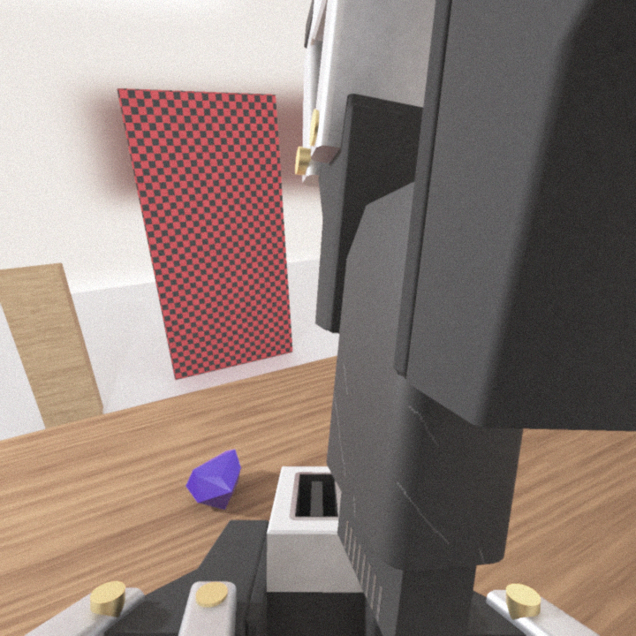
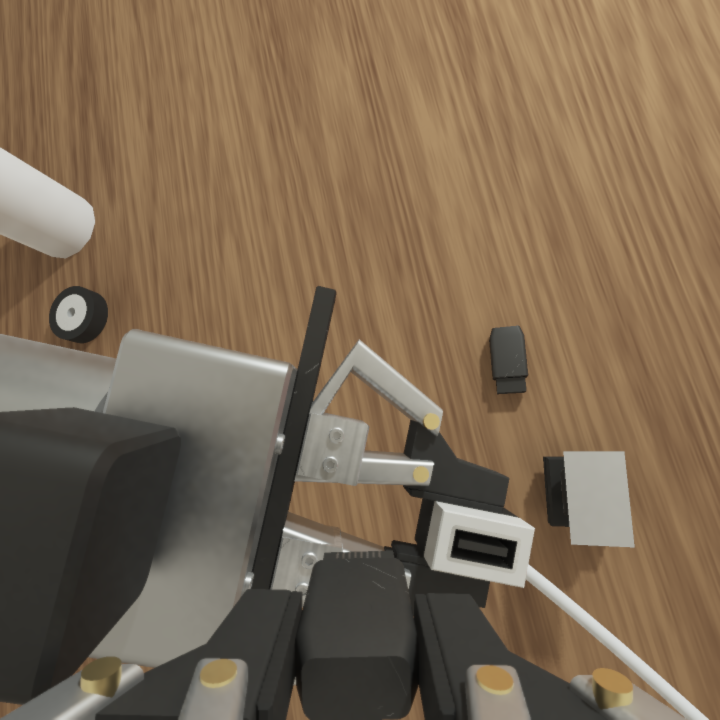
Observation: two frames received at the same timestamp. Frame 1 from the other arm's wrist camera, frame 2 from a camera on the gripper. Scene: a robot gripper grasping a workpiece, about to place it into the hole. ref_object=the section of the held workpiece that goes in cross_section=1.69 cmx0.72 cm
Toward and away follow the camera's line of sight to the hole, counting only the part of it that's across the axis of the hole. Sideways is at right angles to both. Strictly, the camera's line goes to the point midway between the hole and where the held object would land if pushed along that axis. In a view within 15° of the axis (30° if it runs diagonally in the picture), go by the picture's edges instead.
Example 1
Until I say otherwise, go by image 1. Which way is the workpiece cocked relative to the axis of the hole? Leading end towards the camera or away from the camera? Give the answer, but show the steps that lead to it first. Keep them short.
Leading end at (390, 581)
20 mm back along its center line: (411, 404)
If it were straight, that would be at (393, 400)
The difference has a component of 2.4 px towards the camera
At about 2.71 px/mm, that's 2.4 / 2.71 = 0.9 mm
Its rear end leans asin(0.9 / 20) = 3° that way, so its leading end points away from the camera
Answer: away
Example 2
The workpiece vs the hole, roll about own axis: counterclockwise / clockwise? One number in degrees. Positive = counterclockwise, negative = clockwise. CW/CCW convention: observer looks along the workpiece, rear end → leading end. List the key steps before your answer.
Across its leading end, its midline runs from (358, 584) to (419, 578)
Matched to the hole, that would run from (357, 578) to (422, 584)
So it's rolled about 14° counterclockwise
Answer: 14
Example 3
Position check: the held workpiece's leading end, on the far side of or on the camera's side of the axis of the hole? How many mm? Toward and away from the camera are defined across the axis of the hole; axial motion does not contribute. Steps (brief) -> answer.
Image 1: leading end at (390, 581), hole at (316, 493)
Image 2: leading end at (359, 565), hole at (484, 549)
Let g be the gap along the axis, d the offset away from image 1's camera, and s the offset to the right in image 1
s ≈ 10.4 mm
In image 1 it looks -8.8 mm out along the axis: 0.9 g + 0.44 d - 0.03 s = -8.8
In image 2 it looks -17.5 mm out along the axis: 0.44 g + 0.78 d + 0.45 s = -17.5
Solving: g = 6.2 mm, d = -31.9 mm
Answer: camera's side, 31.9 mm
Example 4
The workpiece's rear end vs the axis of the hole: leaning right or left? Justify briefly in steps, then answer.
Leading end at (390, 581)
20 mm back along its center line: (411, 404)
If it were straight, that would be at (393, 400)
The difference has a component of 17.1 px right
At about 9.56 px/mm, that's 17.1 / 9.56 = 1.8 mm
Its rear end leans asin(1.8 / 20) = 5° that way, so its leading end points left
Answer: right
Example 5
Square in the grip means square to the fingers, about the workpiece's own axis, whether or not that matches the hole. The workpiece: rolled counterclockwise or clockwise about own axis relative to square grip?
counterclockwise
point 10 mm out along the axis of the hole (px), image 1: (317, 442)
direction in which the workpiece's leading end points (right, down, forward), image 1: [-0.10, 0.99, 0.10]
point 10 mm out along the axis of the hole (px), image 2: (497, 563)
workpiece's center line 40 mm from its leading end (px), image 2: (356, 684)
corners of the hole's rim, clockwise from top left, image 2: (455, 528), (517, 541), (512, 569), (450, 557)
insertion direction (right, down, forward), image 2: [-0.06, 0.06, 1.00]
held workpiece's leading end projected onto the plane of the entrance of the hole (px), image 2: (357, 556)
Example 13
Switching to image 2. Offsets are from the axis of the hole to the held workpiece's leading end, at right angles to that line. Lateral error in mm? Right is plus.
-29.9 mm
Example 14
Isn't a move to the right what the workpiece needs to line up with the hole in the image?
Yes
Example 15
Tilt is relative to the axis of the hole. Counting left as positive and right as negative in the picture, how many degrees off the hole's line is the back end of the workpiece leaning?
5°
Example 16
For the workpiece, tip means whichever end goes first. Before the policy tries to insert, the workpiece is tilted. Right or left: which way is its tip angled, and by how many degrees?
Right, 5 degrees
